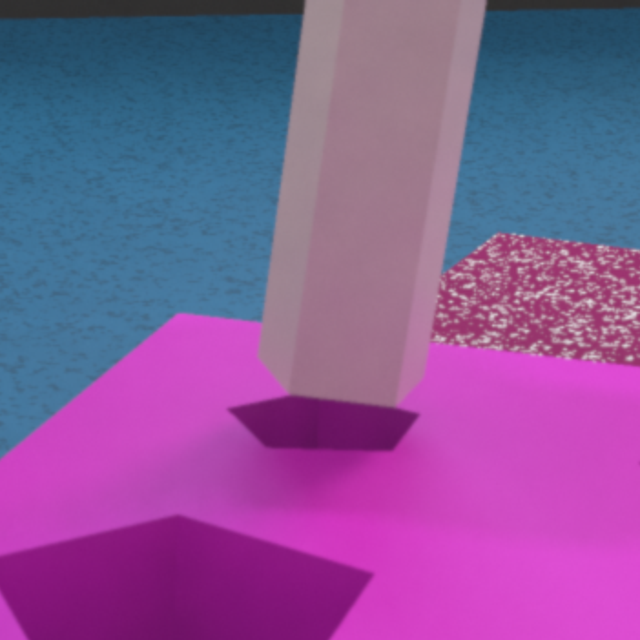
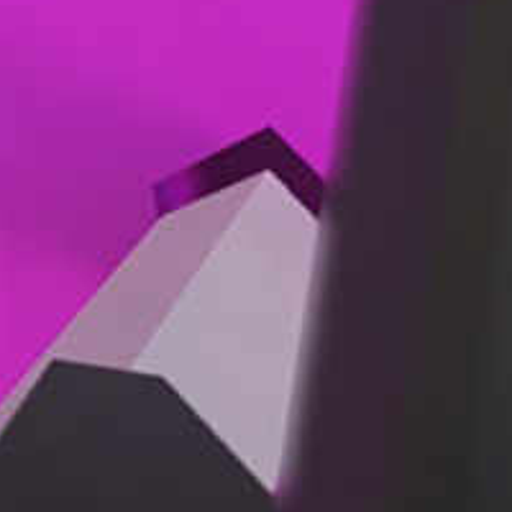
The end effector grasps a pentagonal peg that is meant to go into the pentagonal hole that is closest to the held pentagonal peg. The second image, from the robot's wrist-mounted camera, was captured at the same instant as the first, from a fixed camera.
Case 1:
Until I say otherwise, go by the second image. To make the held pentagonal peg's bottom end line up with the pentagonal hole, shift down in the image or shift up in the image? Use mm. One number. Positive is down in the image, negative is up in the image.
-2.1

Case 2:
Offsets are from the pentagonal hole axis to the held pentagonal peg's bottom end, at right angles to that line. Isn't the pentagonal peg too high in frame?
No

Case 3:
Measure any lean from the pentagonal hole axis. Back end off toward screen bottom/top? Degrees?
Toward screen bottom, 5°

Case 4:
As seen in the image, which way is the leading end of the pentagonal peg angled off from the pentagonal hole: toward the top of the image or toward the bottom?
top

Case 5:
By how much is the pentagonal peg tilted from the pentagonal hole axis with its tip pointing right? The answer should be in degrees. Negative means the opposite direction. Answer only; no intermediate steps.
1

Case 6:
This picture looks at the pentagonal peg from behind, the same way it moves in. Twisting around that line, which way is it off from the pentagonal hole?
Clockwise.

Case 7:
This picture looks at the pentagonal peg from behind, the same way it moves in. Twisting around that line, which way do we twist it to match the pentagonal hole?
Counterclockwise.
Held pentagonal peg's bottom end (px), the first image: [340, 376]
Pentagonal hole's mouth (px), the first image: [324, 421]
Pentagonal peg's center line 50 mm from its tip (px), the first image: [385, 78]
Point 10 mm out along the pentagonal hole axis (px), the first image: [327, 364]
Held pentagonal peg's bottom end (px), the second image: [253, 271]
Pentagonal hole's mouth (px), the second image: [255, 242]
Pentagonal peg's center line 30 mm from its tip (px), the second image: [202, 359]
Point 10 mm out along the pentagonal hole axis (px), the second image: [242, 259]
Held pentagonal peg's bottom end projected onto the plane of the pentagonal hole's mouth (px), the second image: [263, 258]
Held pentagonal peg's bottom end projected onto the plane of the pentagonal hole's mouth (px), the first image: [338, 420]

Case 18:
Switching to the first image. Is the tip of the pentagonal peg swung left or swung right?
It's swung left.

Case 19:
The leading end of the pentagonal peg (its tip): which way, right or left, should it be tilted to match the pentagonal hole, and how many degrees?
Right, 5°
